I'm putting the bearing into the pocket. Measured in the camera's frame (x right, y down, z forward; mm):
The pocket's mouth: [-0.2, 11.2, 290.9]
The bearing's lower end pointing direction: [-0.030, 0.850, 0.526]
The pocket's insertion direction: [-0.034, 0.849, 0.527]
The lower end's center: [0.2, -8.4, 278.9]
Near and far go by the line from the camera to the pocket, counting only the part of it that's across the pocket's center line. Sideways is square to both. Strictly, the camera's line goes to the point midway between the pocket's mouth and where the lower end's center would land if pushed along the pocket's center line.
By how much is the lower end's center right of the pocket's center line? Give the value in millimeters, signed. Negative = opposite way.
0

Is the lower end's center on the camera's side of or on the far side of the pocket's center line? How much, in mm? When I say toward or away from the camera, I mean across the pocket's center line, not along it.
0 mm

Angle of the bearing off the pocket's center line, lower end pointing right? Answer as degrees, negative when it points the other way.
0
